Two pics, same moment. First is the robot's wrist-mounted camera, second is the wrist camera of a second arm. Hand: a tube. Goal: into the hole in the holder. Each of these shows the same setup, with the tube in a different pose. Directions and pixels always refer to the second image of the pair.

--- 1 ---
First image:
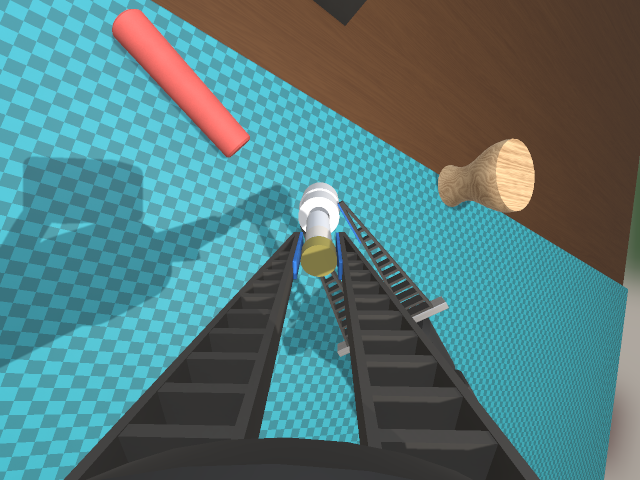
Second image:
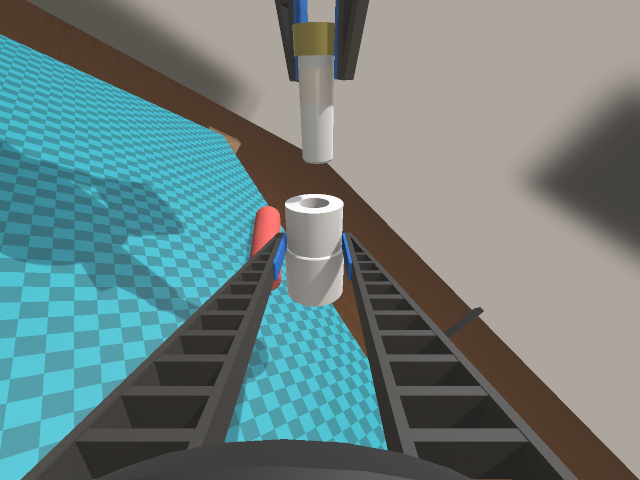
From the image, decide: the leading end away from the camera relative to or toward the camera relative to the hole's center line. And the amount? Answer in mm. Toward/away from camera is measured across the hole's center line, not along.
3.0 mm away
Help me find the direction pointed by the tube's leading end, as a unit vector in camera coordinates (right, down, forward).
[0.02, 0.84, 0.54]

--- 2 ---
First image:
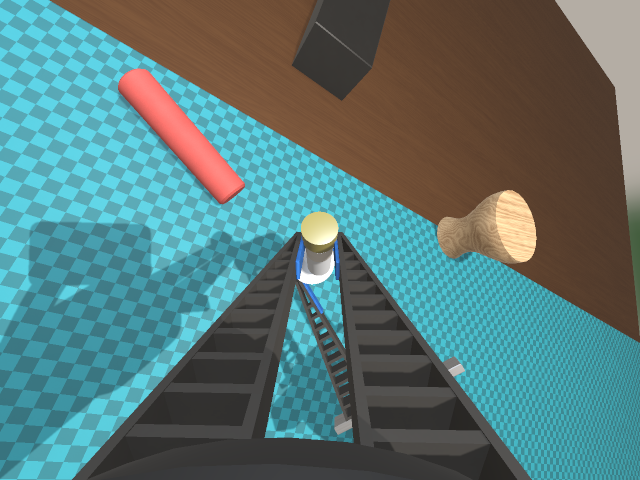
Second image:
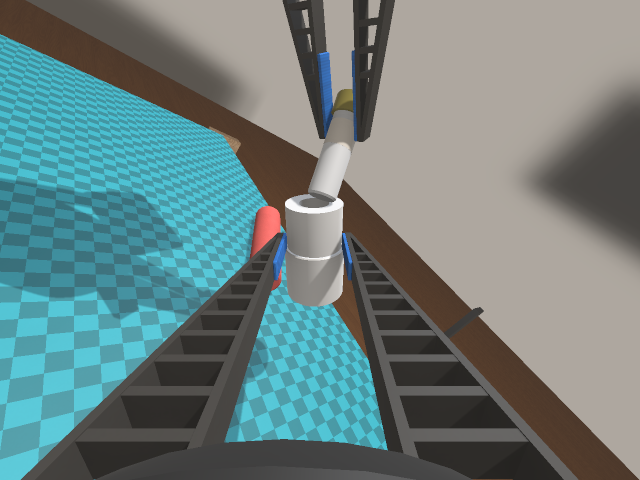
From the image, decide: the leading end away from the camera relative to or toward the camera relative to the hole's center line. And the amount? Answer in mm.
3.0 mm toward
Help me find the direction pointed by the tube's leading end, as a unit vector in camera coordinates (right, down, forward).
[-0.31, 0.95, -0.05]

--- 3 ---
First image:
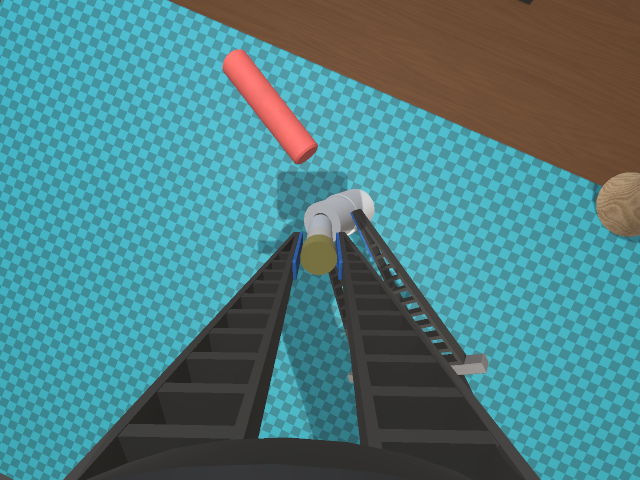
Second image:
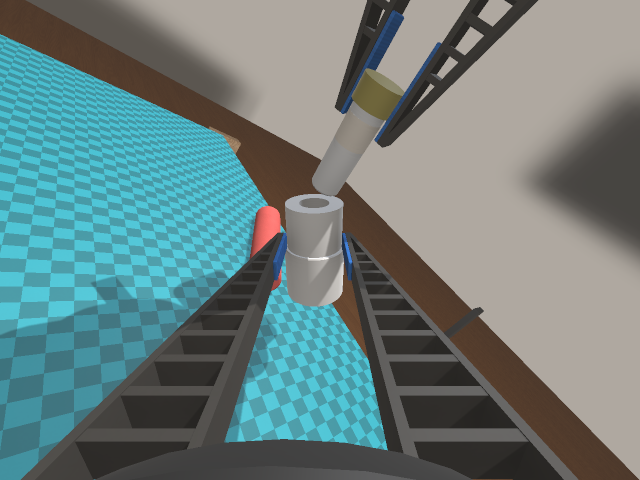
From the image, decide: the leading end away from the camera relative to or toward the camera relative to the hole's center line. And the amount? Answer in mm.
0.8 mm toward
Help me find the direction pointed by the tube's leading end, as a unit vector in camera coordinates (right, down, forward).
[-0.43, 0.61, 0.66]

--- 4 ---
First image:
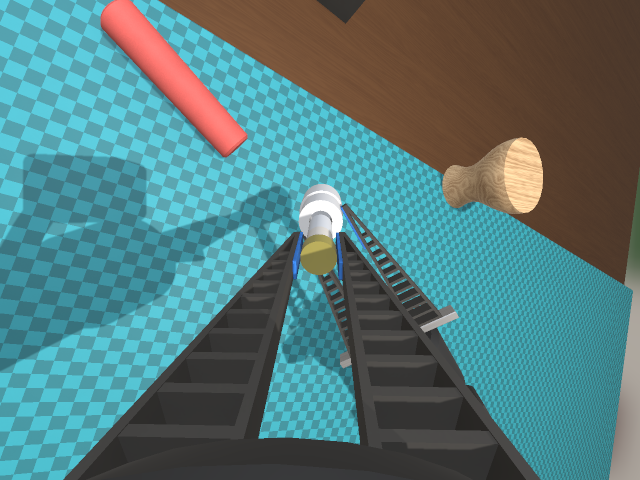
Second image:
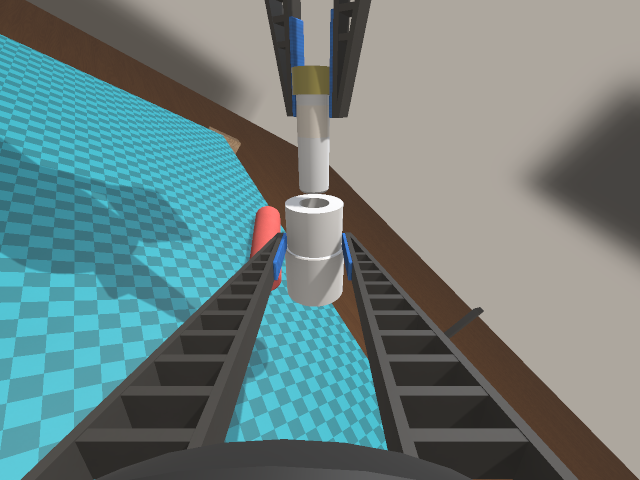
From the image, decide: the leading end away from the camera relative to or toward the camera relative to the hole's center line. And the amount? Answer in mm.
0.0 mm
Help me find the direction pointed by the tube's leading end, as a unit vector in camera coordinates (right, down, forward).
[0.00, 0.89, 0.45]

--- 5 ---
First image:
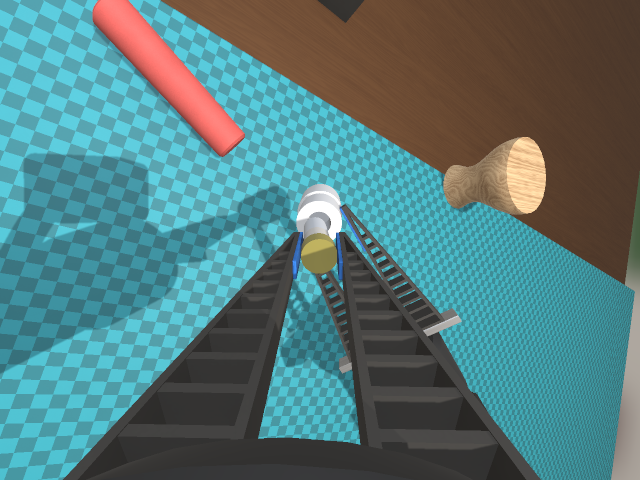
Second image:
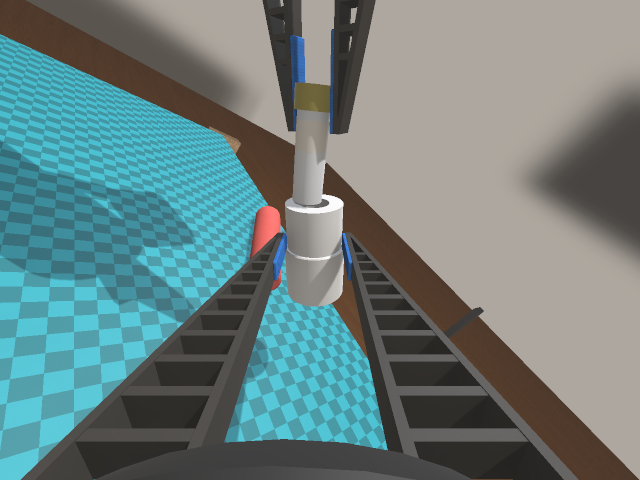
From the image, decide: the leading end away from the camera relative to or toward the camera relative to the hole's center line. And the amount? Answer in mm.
0.9 mm toward
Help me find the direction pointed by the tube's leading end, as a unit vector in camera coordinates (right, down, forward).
[-0.09, 0.89, 0.45]
